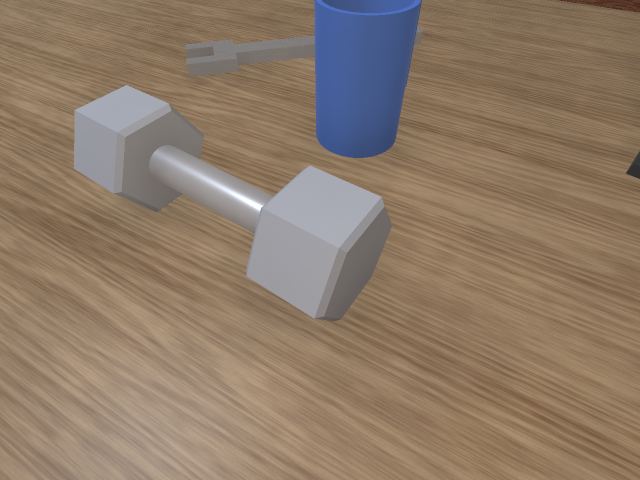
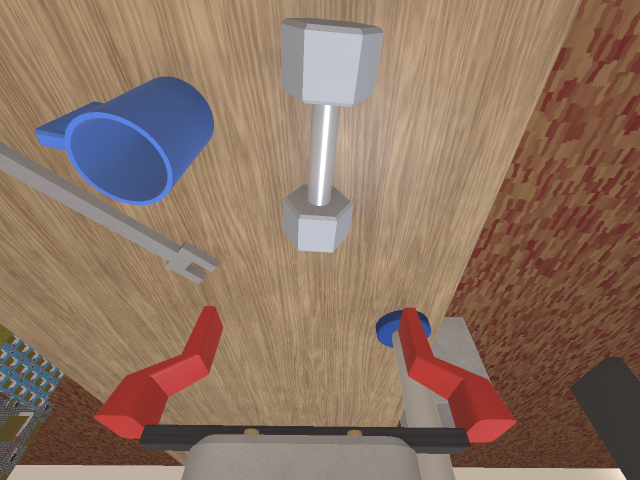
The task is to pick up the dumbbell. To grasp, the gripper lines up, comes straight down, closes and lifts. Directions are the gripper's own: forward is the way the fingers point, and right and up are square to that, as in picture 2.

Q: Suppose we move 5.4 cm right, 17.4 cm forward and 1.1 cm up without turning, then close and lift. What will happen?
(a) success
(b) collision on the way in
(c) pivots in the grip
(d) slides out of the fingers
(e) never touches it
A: b

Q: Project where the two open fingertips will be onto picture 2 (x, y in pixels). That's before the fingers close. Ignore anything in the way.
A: [325, 152] and [423, 153]

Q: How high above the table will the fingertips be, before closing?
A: 2.8 cm
